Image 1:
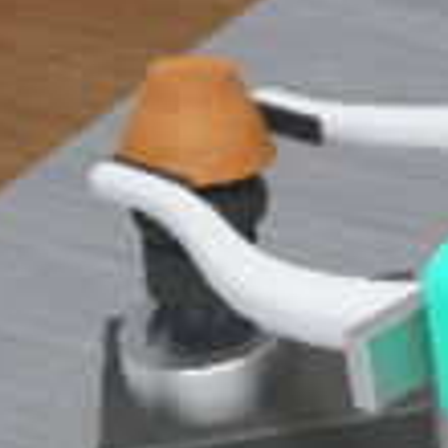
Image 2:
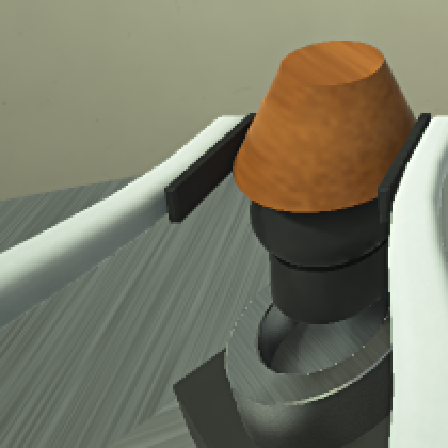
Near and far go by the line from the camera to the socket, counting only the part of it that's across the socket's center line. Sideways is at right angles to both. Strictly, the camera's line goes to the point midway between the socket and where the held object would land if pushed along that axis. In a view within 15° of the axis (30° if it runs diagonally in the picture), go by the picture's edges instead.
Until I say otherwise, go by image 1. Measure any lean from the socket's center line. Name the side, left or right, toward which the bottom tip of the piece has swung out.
left

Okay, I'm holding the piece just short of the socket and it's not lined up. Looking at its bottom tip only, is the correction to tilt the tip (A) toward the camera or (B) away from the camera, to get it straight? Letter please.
B

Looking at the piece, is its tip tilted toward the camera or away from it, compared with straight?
toward

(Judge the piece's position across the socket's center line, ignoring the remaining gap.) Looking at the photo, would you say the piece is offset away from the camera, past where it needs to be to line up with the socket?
Yes
